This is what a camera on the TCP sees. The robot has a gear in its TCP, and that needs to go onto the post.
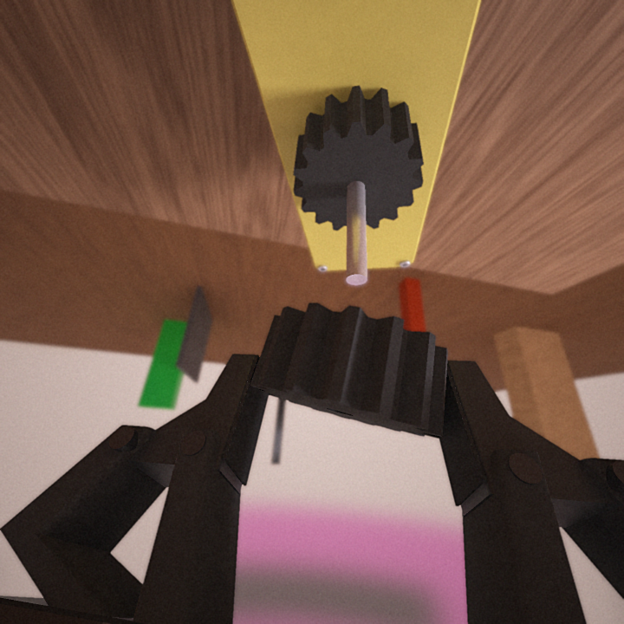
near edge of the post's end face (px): [356, 274]
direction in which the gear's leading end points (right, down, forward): [0.25, -0.89, 0.38]
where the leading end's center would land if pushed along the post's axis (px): [354, 280]
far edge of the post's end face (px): [356, 285]
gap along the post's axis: 20 mm

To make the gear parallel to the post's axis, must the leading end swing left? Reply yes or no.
yes

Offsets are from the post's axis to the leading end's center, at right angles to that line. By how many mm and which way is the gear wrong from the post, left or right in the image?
1 mm left

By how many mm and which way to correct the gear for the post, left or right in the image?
1 mm right
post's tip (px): [356, 280]
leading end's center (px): [354, 342]
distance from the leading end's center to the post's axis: 1 mm
